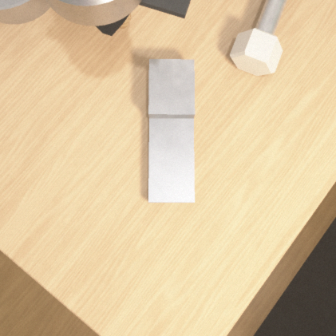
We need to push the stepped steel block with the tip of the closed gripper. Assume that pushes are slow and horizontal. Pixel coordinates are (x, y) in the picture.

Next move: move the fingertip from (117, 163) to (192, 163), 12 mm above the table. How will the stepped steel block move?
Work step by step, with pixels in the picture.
In the picture, it goes mostly right.
The center of mass is at (171, 119).
The push's line passes below the center of mass.
Pushing right, below the center of mass, turns it counterclockwise.
Answer: It slides, and turns counterclockwise by about 35° (seen from above).
